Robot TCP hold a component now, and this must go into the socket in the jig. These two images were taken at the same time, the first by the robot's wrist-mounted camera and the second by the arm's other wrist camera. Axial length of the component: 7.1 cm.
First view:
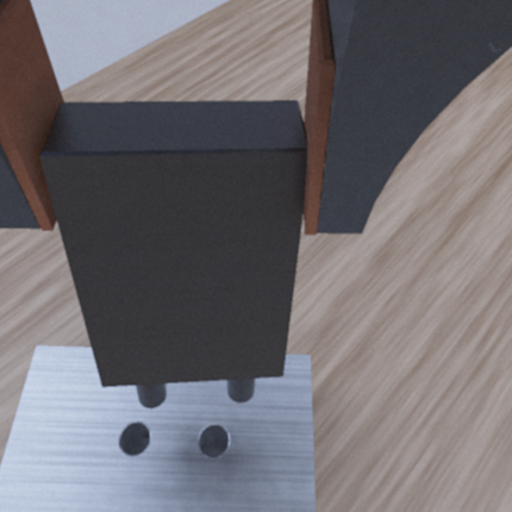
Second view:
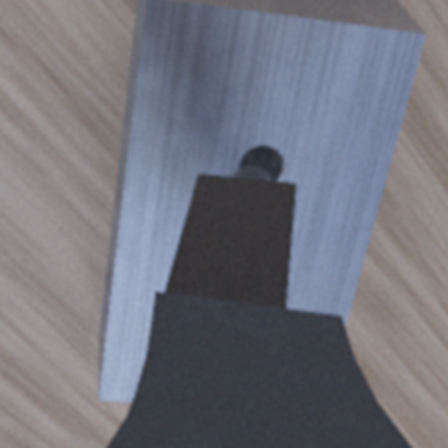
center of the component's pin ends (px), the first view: (197,393)
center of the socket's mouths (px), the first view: (174,439)
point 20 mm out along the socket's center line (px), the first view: (166,415)
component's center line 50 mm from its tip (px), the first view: (186,231)
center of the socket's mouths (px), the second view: (251,220)
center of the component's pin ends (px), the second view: (245,245)
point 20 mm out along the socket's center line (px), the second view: (267,283)
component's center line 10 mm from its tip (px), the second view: (240,278)
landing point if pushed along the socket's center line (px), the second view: (231,184)
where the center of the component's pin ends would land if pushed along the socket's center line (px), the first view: (201,420)
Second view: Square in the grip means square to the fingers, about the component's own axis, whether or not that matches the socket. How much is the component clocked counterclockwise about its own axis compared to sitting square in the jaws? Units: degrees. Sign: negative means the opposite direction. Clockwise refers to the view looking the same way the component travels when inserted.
6
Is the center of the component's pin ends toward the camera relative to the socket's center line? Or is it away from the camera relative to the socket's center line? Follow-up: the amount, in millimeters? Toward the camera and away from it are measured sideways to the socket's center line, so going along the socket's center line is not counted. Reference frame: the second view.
toward, 7.3 mm
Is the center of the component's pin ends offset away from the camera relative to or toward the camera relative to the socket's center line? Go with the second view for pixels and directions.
toward
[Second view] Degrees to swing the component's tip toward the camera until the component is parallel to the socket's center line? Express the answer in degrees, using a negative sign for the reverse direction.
4
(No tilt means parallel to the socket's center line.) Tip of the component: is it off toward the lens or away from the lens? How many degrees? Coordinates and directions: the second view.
Away from the lens, 4°
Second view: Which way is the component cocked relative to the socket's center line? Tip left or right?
right
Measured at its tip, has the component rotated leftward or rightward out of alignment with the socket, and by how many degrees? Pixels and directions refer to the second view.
Rightward, 10°
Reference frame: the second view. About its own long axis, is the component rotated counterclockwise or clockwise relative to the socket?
counterclockwise
